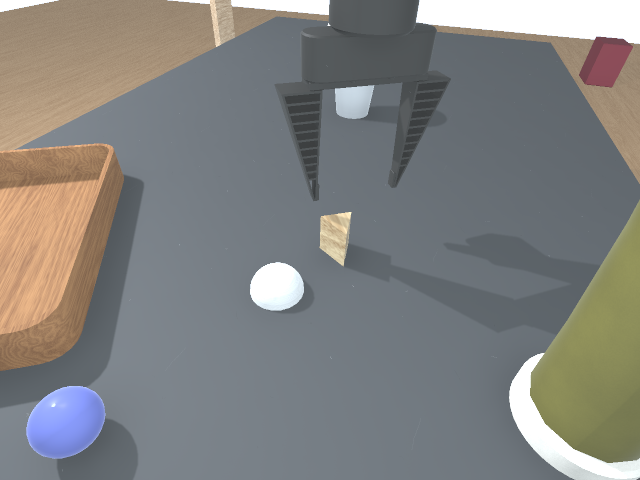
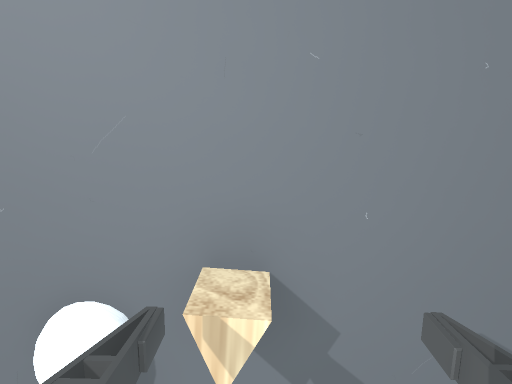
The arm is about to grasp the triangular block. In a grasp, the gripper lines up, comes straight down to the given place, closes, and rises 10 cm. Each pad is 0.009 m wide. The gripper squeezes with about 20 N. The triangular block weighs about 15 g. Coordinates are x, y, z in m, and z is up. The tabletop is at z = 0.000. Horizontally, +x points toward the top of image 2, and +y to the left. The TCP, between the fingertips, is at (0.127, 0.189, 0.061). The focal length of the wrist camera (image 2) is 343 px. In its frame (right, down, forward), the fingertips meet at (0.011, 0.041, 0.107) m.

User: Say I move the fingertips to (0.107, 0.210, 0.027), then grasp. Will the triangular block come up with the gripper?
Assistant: Yes
